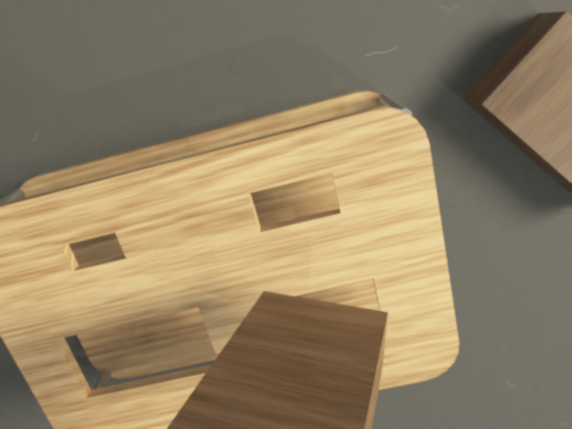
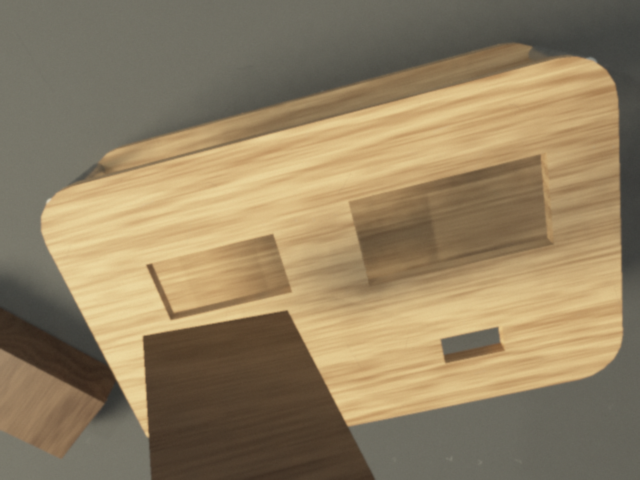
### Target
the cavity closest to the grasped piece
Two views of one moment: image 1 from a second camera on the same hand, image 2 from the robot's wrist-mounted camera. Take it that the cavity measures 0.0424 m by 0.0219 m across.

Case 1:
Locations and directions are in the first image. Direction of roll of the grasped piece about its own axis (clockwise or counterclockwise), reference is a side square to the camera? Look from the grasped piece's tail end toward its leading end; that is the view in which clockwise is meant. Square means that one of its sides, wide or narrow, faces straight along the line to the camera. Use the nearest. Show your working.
Across its leading end, its midline runs from [264, 316] to [385, 339]
Square to the camera, that would run from [266, 301] to [381, 354]
So it's rolled about 17° counterclockwise
Final answer: Counterclockwise

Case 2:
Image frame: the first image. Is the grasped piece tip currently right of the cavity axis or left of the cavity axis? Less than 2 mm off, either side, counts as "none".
none

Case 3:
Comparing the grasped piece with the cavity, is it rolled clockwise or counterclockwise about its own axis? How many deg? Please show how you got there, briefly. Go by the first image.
Across its leading end, its midline runs from [264, 316] to [385, 339]
Matched to the cavity, that would run from [266, 329] to [384, 325]
So it's rolled about 15° clockwise
Final answer: Clockwise, 15 degrees

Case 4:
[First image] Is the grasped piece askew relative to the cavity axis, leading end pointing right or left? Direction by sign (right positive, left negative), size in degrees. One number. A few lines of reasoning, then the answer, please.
Leading end at [322, 327]
30 mm back along its center line: [297, 388]
If it were straight, that would be at [331, 393]
The difference has a component of 33.1 px left
At about 3.68 px/mm, that's 33.1 / 3.68 = 9.0 mm
Its tail end leans asin(9.0 / 30) = 17° that way, so its leading end points right
Final answer: 17

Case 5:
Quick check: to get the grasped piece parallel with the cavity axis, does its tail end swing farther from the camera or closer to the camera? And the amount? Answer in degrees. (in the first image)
Farther, 3 degrees

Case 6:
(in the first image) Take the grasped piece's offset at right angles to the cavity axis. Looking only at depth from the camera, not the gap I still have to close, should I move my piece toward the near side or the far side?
Toward the far side.

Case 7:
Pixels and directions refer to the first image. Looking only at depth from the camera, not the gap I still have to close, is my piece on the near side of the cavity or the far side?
It's on the near side.
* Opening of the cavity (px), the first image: [324, 314]
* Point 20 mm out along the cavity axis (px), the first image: [329, 347]
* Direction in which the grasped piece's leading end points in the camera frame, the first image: [0.31, -0.34, 0.89]
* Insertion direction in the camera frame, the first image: [0.01, -0.36, 0.93]
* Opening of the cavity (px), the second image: [219, 278]
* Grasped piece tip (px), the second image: [220, 351]
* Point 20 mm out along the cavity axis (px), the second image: [209, 312]
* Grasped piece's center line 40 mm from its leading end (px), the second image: [248, 455]
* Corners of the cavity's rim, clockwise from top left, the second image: [145, 264], [273, 233], [292, 292], [170, 320]
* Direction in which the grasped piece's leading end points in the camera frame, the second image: [-0.31, -0.41, 0.86]
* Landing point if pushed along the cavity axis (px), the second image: [231, 307]
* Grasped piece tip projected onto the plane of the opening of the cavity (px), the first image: [317, 290]
